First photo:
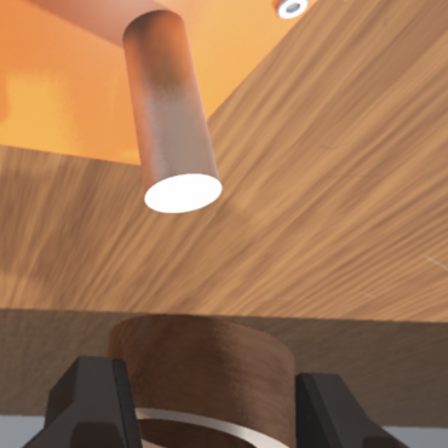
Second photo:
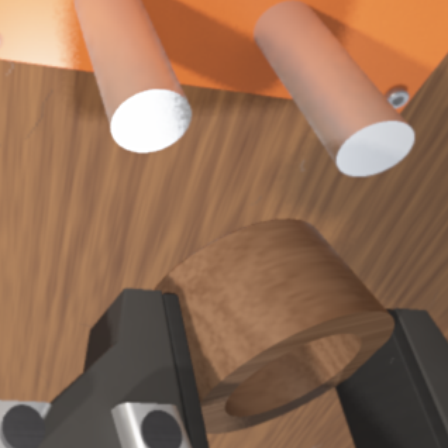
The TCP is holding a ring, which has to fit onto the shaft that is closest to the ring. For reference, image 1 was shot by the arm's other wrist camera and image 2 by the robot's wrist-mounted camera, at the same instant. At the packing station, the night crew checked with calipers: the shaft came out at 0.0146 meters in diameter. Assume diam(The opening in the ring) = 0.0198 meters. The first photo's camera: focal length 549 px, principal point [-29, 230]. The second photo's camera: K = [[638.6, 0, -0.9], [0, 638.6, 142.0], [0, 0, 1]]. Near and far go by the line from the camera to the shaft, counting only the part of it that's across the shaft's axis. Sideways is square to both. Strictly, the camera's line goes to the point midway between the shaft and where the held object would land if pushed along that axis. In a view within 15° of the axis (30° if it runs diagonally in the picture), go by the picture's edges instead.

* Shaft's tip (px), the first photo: [182, 194]
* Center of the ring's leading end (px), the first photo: [195, 349]
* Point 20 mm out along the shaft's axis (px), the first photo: [199, 285]
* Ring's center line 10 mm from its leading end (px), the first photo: [191, 407]
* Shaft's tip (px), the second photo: [151, 121]
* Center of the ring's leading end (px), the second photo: [229, 284]
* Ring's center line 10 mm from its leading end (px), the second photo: [269, 343]
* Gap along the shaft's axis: 33.4 mm
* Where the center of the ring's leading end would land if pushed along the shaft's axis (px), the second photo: [170, 135]
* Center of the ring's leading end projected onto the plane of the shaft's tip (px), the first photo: [167, 184]

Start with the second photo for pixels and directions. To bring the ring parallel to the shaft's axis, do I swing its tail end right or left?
Left

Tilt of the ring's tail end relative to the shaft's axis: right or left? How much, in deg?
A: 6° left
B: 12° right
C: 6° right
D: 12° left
B

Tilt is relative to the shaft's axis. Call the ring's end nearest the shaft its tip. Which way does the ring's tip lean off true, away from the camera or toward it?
Toward

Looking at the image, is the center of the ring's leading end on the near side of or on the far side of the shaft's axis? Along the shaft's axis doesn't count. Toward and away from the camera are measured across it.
Far side

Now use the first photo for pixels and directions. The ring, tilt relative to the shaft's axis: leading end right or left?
Right

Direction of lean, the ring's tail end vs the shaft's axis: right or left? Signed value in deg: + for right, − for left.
-12
